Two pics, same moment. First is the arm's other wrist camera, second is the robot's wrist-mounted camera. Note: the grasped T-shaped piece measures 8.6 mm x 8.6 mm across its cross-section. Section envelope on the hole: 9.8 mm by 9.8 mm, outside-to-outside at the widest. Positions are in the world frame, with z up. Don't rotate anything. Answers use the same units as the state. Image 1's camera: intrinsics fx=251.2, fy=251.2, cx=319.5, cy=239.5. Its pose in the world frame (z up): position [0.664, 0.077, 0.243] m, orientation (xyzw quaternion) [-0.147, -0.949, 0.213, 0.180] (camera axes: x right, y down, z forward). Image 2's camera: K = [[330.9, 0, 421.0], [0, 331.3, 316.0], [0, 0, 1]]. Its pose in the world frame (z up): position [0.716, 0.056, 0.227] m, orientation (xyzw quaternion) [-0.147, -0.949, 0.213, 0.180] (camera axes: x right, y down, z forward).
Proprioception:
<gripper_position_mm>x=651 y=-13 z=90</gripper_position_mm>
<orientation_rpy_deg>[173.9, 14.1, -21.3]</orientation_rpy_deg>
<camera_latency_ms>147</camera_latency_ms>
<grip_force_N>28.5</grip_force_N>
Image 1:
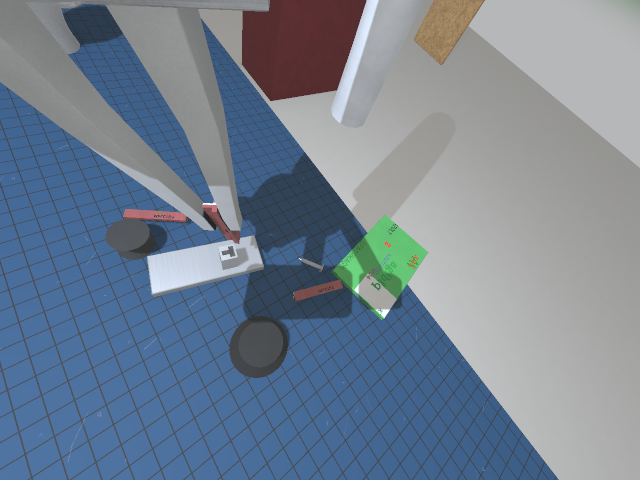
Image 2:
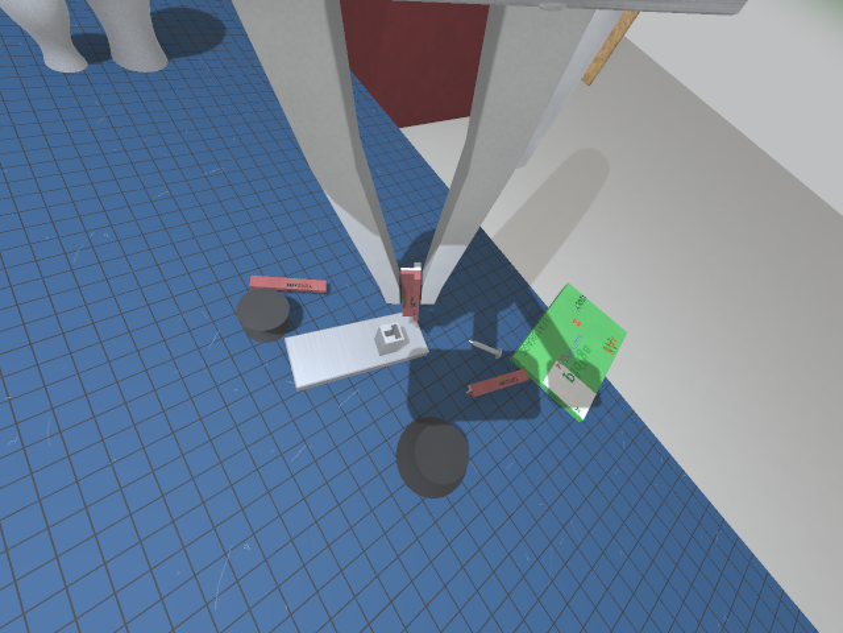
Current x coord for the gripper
651
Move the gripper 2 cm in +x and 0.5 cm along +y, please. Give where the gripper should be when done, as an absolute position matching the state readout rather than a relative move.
x=671 y=-8 z=90
